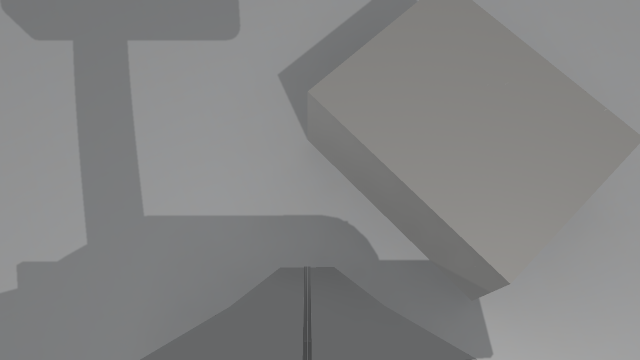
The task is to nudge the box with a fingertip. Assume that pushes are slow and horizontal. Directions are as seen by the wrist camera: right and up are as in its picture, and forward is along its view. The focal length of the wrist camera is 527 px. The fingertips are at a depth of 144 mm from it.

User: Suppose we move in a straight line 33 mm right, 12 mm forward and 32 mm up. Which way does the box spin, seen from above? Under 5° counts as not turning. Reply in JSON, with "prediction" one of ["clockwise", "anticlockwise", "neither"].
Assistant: {"prediction": "neither"}

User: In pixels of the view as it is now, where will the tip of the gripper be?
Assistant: [421, 174]

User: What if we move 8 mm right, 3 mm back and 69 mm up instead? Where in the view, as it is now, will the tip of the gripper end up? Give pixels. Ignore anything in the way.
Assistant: [338, 33]
